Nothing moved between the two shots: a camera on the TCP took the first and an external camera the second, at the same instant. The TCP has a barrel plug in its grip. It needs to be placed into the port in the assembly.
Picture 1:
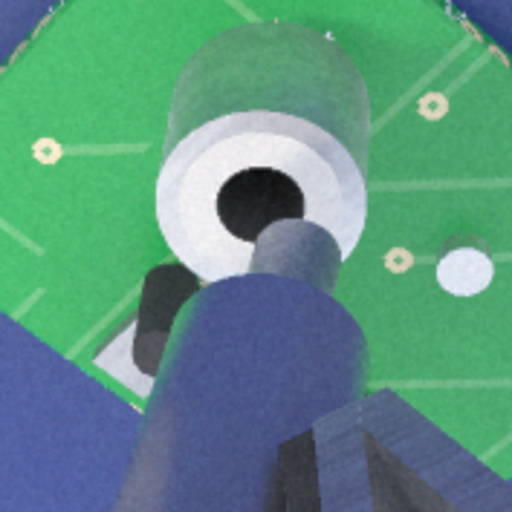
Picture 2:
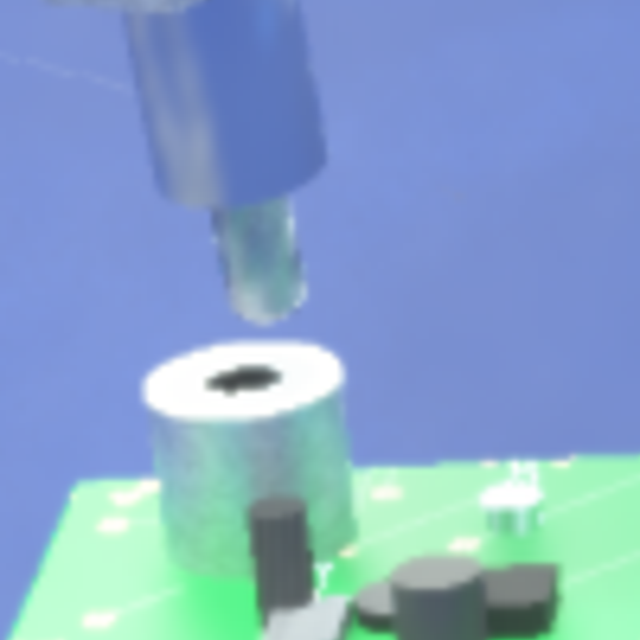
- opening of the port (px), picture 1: (260, 205)
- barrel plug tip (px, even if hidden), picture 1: (300, 247)
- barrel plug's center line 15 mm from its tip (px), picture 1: (257, 398)
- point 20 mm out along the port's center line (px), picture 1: (241, 389)
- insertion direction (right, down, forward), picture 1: [0.10, -0.68, 0.73]
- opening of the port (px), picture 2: (242, 380)
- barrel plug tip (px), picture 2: (270, 309)
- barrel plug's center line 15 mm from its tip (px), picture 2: (231, 115)
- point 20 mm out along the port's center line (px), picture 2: (211, 106)
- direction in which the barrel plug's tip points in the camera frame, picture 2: [0.17, 0.85, 0.49]
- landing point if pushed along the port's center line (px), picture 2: (277, 370)
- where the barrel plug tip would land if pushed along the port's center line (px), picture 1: (303, 209)

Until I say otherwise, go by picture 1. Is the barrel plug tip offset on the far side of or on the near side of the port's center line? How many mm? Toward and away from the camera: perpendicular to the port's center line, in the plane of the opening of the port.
0.0 mm

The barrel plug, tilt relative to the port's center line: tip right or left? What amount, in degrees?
7 degrees right

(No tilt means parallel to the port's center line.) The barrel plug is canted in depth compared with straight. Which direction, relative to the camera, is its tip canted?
Toward the camera
